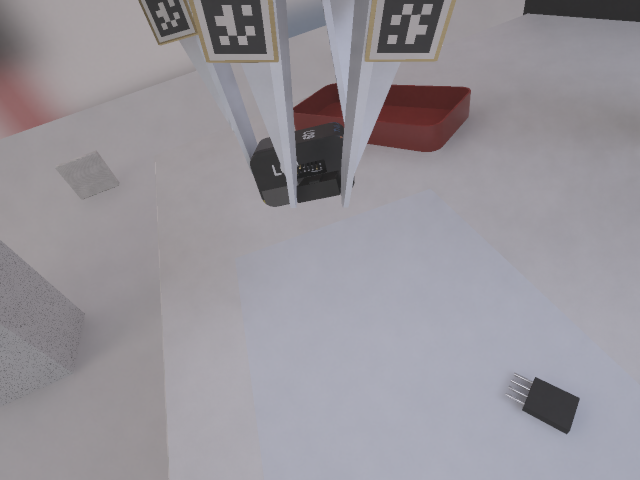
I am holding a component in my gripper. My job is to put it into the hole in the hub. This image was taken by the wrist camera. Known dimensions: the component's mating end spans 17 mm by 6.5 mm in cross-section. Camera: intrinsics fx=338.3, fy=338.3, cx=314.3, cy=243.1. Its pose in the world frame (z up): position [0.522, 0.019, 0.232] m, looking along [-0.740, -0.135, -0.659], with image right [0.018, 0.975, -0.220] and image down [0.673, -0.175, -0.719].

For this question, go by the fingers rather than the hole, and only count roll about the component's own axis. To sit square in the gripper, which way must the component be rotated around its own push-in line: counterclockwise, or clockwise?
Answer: It must be rotated clockwise, by 16 degrees.

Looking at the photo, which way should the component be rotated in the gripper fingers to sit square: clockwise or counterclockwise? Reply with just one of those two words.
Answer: clockwise

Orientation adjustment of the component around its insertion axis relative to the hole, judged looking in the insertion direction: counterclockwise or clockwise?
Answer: clockwise

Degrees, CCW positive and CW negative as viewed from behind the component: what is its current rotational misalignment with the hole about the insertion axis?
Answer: 3°

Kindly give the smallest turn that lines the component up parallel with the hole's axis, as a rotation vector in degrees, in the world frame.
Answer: [-1, 8, 10]

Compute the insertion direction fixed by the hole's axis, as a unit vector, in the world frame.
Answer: [-0.99, 0.00, -0.15]

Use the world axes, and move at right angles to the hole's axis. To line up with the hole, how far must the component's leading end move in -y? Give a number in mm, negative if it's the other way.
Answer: 7

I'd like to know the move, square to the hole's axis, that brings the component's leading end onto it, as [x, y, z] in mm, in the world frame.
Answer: [-0.2, -6.9, 1.6]
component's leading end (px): (323, 180)
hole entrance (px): (308, 169)
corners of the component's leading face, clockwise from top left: (303, 177), (339, 169), (343, 183), (307, 191)
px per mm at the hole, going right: 2.1
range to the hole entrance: 16.7 cm
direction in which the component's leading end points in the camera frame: [0.21, -0.47, 0.86]
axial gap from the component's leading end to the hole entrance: 13 mm
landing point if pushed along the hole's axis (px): (322, 169)
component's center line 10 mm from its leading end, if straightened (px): (323, 190)
